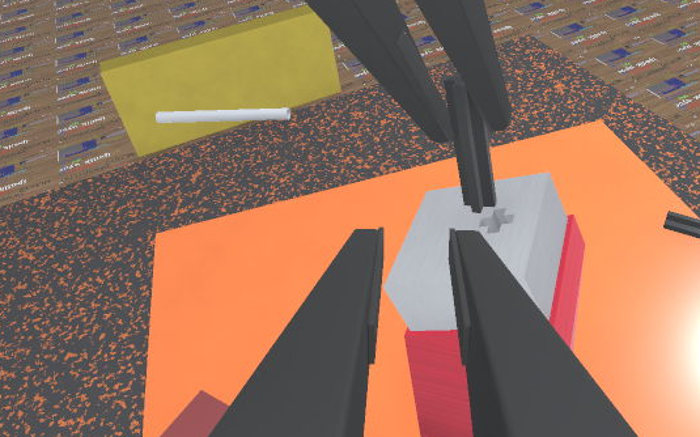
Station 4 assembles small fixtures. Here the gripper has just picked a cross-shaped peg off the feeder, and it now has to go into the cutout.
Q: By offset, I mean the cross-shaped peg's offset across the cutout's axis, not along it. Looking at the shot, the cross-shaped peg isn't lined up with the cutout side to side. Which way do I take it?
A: Right

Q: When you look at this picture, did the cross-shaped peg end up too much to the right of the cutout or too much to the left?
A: left

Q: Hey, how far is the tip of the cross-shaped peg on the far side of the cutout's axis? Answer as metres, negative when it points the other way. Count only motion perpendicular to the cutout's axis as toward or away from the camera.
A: 0.0051

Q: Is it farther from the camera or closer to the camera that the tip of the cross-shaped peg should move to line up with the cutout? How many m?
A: 0.0051 m closer

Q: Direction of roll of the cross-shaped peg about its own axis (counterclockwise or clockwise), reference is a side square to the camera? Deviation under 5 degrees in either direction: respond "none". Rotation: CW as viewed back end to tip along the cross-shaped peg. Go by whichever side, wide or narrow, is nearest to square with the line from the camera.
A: clockwise

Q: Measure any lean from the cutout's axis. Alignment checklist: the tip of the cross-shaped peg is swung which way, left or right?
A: left

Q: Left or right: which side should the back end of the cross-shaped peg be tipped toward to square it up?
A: Left

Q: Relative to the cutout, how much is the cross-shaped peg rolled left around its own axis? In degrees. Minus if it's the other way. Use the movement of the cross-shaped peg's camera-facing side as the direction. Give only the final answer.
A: 0

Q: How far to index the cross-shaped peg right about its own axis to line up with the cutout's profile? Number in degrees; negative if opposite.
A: 0

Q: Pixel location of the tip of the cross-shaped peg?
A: (480, 204)

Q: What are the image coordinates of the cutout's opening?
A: (496, 220)

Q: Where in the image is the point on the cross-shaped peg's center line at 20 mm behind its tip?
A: (473, 156)

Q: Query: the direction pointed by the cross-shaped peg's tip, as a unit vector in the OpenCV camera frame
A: [0.18, 0.85, 0.50]

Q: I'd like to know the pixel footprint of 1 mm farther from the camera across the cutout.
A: 1.7

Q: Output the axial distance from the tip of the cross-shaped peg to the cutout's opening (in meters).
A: 0.0057

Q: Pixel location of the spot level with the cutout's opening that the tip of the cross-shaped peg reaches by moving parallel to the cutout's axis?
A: (486, 216)
